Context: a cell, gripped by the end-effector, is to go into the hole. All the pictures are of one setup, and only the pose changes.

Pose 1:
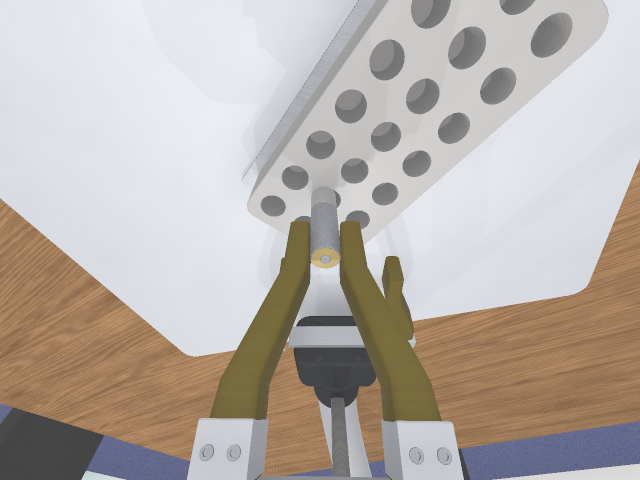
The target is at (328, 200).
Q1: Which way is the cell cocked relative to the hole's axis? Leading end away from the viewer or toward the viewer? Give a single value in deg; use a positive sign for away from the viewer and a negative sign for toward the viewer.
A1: -3

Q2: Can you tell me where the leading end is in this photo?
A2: (323, 196)

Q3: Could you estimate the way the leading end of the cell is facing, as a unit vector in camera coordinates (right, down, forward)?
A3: [-0.01, -0.67, 0.74]

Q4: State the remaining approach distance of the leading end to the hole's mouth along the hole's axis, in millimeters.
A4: 0.5 mm

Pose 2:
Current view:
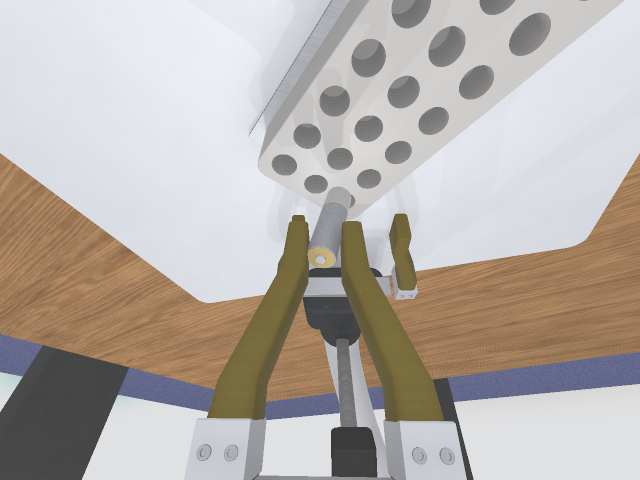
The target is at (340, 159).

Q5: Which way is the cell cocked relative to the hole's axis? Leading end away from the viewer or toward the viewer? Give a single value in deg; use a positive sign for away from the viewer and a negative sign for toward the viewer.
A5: 8

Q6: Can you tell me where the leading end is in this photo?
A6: (339, 196)

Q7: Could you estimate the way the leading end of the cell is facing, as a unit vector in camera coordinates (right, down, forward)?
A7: [0.22, -0.67, 0.71]

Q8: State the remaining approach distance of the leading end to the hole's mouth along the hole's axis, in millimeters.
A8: 17.5 mm

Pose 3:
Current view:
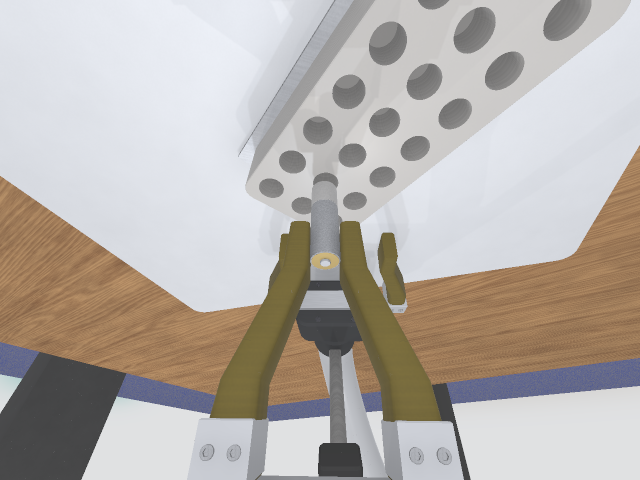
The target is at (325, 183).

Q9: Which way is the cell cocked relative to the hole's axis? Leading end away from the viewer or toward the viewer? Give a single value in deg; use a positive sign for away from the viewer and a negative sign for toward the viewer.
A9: 0

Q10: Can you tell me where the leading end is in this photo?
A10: (324, 190)

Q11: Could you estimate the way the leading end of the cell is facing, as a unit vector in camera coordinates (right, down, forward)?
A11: [0.00, -0.77, 0.64]

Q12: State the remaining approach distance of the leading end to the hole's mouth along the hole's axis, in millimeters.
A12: 8.4 mm

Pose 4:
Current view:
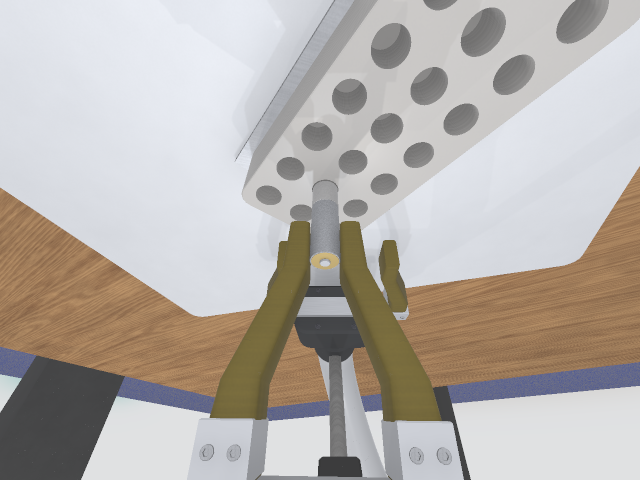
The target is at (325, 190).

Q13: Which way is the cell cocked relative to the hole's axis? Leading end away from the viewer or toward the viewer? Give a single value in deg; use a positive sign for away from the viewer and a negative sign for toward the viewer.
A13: 0

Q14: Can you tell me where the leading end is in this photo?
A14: (325, 190)

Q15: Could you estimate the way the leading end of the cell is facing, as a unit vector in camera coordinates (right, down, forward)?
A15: [0.01, -0.77, 0.64]

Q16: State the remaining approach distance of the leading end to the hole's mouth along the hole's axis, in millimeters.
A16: 0.2 mm

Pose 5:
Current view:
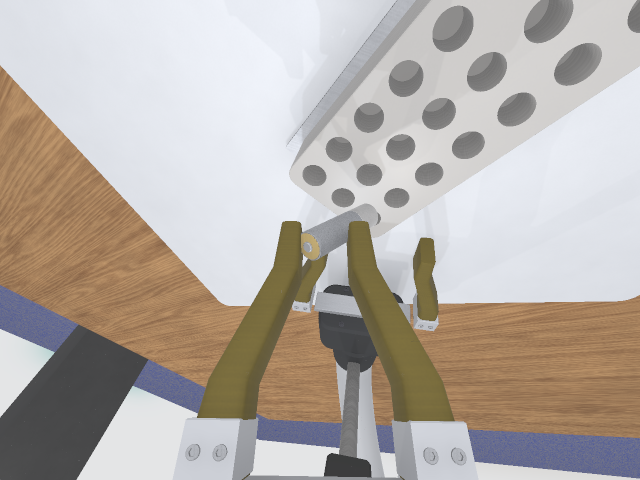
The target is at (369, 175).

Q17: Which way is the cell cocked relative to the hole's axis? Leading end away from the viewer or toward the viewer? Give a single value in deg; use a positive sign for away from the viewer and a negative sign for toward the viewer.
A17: 18

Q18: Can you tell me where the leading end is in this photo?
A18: (367, 215)

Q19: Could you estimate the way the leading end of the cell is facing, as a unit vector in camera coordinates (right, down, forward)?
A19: [0.65, -0.34, 0.68]

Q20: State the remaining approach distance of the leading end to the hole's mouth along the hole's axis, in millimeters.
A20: 19.8 mm

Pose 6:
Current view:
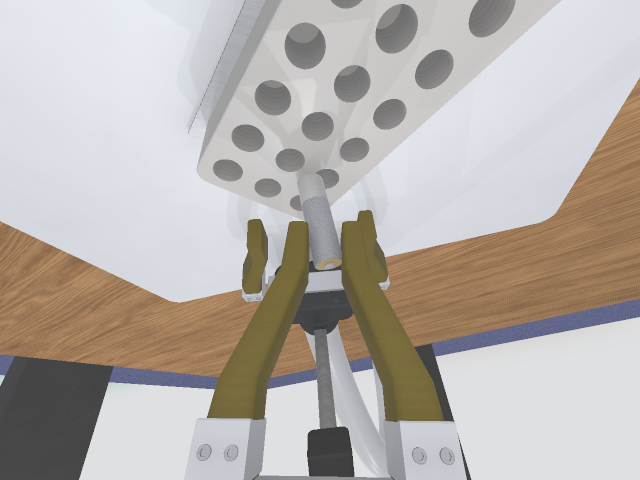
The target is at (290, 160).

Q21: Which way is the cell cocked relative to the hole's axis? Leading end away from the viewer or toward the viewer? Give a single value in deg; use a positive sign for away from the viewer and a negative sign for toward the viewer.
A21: -7

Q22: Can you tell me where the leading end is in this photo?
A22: (309, 181)

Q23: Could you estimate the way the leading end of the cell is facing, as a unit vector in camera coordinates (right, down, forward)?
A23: [-0.20, -0.87, 0.44]

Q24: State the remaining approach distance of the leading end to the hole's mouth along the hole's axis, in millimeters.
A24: 2.8 mm

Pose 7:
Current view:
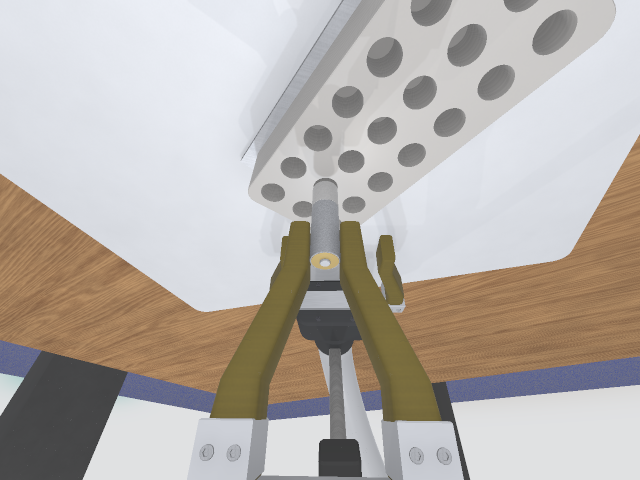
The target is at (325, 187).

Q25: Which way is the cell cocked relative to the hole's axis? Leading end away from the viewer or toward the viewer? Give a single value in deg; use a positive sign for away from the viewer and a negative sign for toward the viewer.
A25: 0

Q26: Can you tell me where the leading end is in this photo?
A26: (325, 190)

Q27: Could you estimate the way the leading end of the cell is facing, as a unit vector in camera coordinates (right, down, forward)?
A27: [0.01, -0.77, 0.64]

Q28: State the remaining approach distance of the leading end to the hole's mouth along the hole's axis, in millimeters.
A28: 10.9 mm

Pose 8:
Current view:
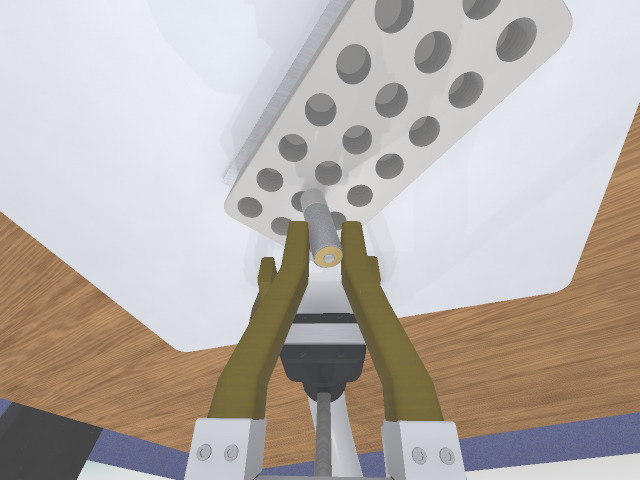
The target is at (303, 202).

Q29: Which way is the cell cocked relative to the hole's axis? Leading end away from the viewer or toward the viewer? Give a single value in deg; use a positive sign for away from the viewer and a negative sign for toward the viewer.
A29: 1

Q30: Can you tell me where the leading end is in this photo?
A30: (312, 198)

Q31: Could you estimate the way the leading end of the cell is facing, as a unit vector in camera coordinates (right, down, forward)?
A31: [-0.17, -0.64, 0.75]

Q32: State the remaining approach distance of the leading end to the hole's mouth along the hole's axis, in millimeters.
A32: 1.3 mm
